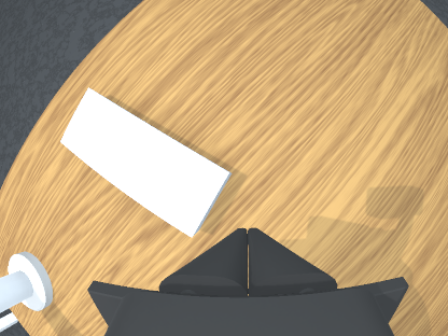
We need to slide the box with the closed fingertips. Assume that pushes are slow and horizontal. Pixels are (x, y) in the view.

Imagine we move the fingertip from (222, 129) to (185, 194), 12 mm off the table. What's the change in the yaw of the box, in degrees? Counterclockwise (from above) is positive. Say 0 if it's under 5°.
-33

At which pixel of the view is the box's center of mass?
(137, 156)
